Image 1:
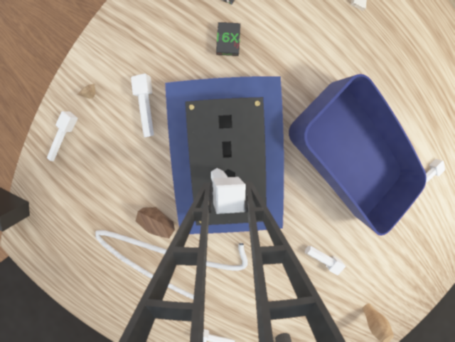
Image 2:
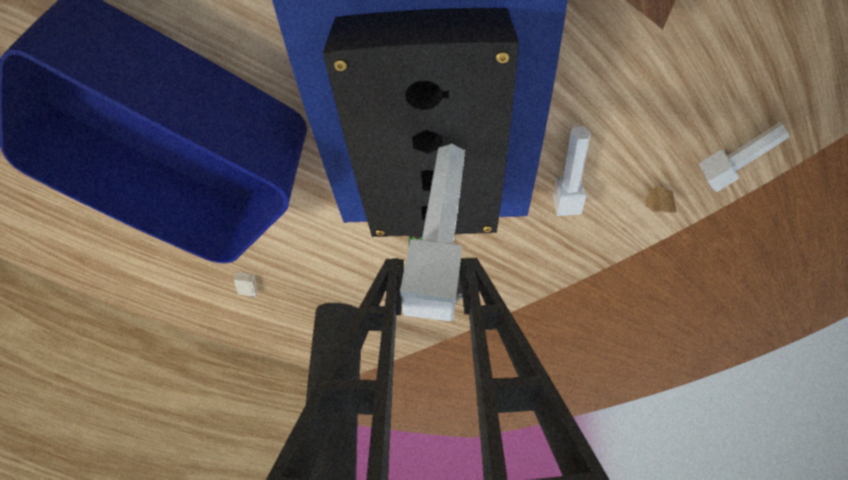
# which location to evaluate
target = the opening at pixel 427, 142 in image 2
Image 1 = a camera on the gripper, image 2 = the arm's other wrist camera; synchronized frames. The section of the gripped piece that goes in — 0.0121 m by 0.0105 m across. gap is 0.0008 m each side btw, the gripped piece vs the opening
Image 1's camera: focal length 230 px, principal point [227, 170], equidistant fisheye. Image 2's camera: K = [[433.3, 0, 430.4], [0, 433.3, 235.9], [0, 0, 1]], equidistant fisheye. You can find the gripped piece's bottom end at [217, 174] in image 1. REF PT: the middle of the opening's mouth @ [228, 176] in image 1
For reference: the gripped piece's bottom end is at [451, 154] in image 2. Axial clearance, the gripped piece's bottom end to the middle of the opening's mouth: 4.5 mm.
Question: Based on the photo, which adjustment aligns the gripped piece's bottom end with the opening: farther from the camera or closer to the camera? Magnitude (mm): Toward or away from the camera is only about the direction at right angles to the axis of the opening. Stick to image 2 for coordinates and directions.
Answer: closer, 3 mm
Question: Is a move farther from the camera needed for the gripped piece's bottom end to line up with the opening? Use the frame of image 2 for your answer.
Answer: no
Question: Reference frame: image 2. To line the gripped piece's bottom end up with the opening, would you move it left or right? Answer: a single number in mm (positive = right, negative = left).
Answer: -10
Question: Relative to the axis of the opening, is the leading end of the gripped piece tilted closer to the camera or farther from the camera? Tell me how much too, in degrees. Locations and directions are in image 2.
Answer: closer, 0.6°
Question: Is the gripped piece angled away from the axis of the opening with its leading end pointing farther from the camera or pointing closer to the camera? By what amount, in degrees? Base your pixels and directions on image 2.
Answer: closer, 0.6°
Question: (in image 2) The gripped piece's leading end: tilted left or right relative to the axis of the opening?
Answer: right
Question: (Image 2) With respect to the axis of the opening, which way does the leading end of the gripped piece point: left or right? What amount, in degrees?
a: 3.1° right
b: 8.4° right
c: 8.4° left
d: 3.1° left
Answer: b
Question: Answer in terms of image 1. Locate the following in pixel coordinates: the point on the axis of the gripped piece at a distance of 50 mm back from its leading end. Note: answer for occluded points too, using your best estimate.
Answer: [226, 191]
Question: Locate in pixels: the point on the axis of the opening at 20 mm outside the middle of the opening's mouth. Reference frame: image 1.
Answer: [228, 182]
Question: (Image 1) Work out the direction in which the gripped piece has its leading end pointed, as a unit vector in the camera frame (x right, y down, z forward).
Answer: [-0.16, -0.19, 0.97]
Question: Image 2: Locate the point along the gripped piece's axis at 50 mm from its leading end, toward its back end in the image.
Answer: [434, 261]
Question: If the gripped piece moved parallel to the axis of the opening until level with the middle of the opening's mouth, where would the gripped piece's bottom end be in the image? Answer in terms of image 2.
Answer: [450, 146]
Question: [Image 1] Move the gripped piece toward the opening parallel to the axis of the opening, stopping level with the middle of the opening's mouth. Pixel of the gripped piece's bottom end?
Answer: [217, 173]
